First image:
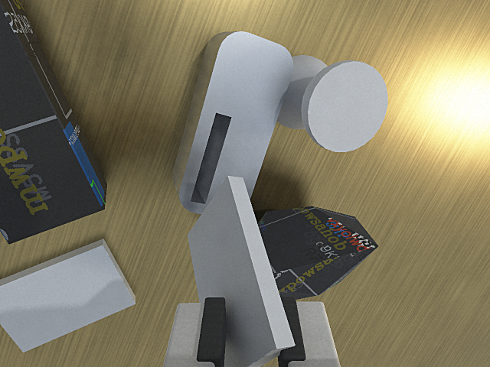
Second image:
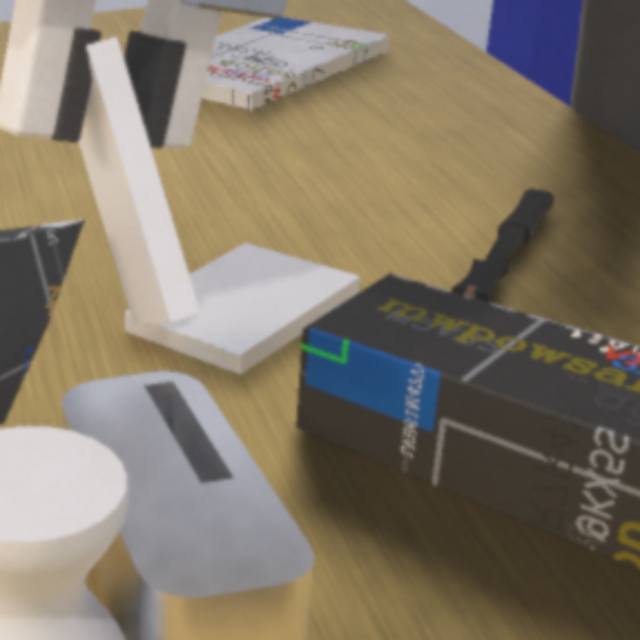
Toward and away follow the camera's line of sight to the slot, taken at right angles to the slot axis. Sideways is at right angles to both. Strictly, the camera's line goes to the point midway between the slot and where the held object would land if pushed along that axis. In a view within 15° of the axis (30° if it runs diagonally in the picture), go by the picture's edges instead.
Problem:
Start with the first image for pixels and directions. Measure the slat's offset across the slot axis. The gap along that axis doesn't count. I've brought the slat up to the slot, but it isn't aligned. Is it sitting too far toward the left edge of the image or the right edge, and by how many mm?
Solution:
The left edge, 9 mm

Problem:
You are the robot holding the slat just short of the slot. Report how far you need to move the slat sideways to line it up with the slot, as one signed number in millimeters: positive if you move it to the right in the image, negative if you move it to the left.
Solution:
+9 mm

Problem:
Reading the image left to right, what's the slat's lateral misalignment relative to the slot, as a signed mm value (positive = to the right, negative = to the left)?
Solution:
-9 mm

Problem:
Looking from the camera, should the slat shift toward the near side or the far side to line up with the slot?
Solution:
Near side

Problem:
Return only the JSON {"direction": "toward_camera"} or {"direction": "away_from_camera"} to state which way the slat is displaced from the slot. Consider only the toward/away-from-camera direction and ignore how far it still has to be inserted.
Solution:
{"direction": "away_from_camera"}

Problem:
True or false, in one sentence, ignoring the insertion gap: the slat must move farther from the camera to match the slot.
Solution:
False, it must not move farther from the camera.

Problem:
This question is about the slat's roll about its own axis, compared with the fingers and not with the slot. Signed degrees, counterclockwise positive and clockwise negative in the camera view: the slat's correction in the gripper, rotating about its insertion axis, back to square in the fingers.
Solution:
29°

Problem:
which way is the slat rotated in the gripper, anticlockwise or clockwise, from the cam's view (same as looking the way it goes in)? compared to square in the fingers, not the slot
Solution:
clockwise

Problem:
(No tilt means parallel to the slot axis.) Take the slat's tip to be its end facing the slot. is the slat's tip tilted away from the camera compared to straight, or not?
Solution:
no

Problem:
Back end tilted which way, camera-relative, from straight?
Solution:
Away from the camera.

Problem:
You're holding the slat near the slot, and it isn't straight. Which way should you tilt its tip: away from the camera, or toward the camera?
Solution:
away
